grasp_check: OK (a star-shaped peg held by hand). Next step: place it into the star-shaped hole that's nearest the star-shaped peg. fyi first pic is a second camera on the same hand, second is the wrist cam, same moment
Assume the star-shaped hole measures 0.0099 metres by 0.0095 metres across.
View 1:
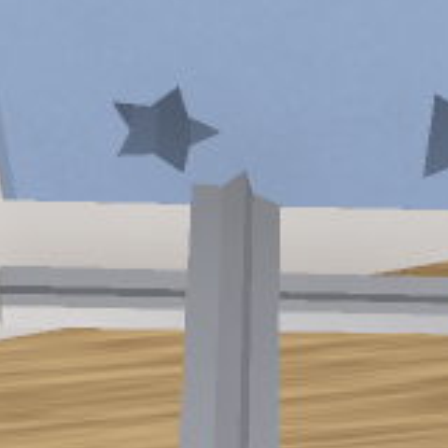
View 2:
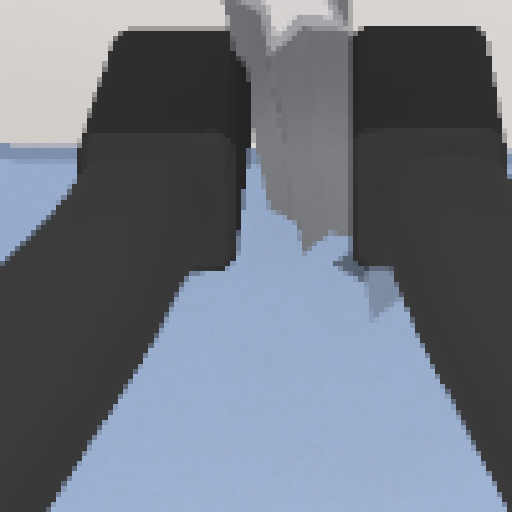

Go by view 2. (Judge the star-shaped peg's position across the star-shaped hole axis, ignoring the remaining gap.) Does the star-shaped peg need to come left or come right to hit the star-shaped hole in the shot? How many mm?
Right, 6.2 mm
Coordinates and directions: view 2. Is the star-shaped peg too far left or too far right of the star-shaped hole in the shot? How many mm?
Left, 6.2 mm
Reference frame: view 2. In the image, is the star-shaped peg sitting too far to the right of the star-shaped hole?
No
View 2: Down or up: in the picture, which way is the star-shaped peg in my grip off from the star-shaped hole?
up
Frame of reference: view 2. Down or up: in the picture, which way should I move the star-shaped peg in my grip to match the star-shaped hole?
down
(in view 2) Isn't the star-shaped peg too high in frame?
Yes
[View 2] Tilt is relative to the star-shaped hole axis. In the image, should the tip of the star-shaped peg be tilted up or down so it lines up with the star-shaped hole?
down
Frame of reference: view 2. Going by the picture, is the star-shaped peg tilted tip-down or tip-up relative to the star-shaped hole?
tip-up
